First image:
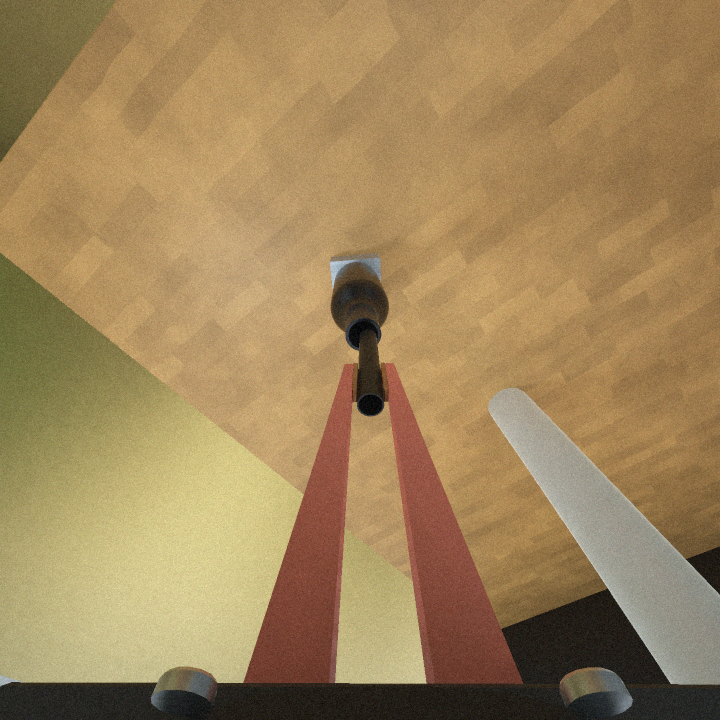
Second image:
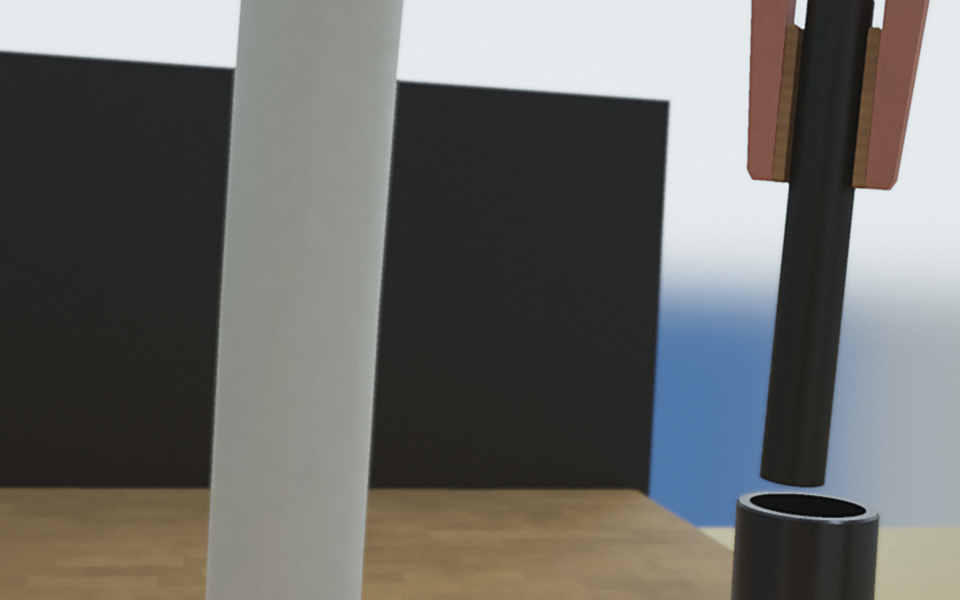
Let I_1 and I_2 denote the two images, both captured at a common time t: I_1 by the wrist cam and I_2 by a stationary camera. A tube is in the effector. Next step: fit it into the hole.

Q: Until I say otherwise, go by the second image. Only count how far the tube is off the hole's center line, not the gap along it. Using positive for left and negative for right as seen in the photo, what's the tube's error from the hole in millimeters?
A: +2.5 mm
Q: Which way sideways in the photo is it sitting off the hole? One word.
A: left
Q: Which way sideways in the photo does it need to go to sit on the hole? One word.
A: right
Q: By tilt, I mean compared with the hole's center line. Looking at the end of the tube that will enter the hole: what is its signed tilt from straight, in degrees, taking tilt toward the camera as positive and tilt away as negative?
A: -3°
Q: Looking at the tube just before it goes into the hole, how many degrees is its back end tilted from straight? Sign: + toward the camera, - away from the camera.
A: +3°
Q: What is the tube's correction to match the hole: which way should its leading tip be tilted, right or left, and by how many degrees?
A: Right, 2 degrees
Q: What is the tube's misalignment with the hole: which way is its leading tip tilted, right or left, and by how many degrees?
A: Left, 2 degrees
